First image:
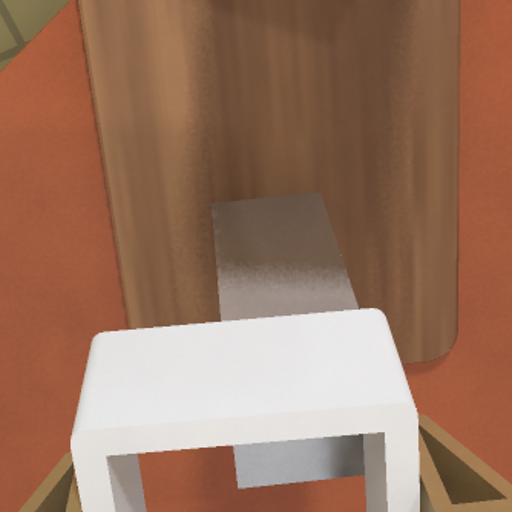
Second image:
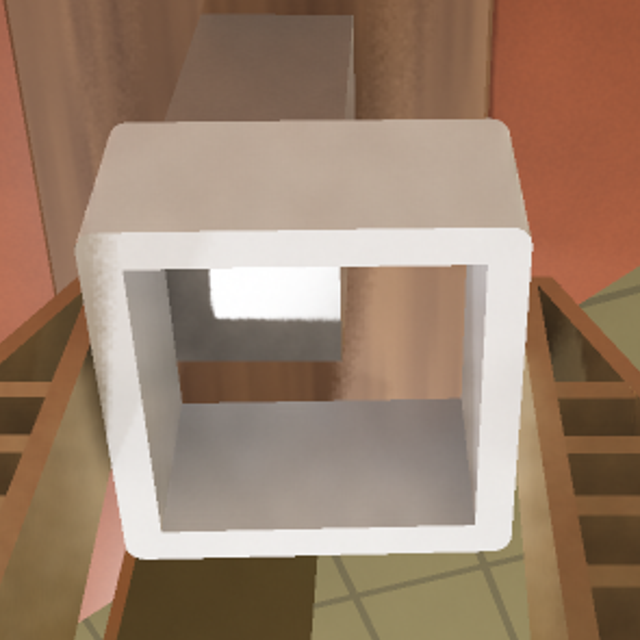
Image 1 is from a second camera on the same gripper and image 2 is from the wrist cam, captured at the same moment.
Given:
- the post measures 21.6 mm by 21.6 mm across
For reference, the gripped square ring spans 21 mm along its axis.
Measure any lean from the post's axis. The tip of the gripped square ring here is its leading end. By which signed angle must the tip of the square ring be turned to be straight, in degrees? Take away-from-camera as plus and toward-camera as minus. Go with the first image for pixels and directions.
-2°
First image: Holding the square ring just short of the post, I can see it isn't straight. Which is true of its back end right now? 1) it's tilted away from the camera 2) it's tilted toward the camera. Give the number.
2
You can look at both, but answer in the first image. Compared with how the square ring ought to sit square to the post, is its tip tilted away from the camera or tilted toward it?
Away from the camera
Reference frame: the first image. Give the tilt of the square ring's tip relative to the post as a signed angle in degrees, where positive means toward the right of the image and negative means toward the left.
+2°
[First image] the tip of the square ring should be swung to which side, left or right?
left
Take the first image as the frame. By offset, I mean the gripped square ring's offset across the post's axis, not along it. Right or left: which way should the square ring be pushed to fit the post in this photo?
It should be pushed to the right.
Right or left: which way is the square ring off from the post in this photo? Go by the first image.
It's off to the left.
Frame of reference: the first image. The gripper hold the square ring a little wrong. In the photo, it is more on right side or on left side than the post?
Left side
